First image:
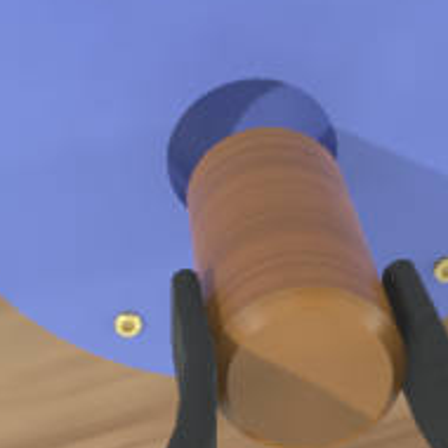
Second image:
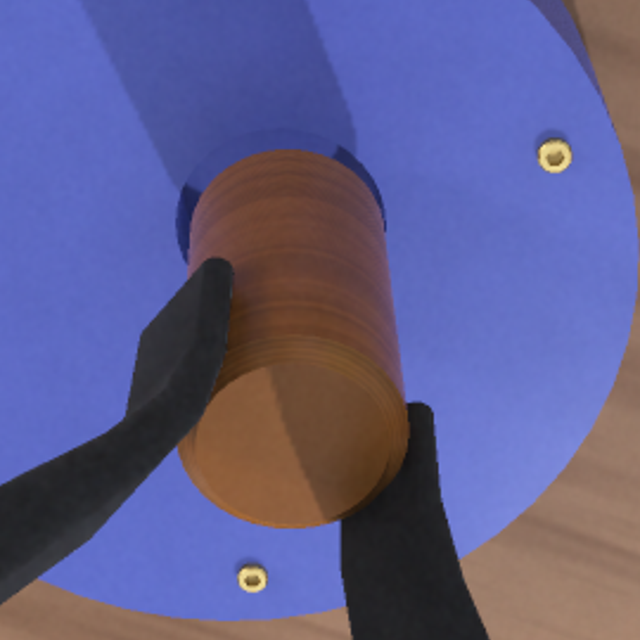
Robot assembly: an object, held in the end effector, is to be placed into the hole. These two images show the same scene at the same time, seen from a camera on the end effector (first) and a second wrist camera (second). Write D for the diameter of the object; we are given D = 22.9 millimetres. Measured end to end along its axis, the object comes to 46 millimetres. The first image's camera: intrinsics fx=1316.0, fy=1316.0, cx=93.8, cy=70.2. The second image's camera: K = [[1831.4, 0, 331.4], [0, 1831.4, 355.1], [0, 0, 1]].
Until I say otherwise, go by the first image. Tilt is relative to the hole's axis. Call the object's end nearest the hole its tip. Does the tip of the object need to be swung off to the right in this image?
No.

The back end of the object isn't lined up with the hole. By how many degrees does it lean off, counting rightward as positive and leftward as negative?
-2°

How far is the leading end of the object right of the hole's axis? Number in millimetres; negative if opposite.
0.1

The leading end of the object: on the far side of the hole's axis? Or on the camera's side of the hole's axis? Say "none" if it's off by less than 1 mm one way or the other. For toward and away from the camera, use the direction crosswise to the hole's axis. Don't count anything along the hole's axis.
Far side
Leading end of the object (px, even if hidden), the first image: [264, 191]
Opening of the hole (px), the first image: [252, 157]
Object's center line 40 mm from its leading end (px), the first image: [302, 351]
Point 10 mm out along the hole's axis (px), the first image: [262, 188]
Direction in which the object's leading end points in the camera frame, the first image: [0.01, -0.39, 0.92]
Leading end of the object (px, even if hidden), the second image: [287, 230]
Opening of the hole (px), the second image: [280, 226]
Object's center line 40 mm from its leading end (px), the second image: [291, 413]
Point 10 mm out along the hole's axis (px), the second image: [278, 262]
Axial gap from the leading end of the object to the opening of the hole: 6.3 mm
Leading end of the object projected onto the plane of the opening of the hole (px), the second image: [288, 207]
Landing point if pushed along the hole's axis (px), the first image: [257, 171]

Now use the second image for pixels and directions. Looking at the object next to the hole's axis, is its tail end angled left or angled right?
Right

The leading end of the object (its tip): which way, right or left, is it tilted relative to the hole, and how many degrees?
Left, 2°

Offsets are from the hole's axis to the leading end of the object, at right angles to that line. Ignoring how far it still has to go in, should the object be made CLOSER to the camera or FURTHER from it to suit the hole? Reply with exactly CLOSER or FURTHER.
FURTHER

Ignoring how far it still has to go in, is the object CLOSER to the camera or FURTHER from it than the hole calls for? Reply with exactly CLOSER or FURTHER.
CLOSER
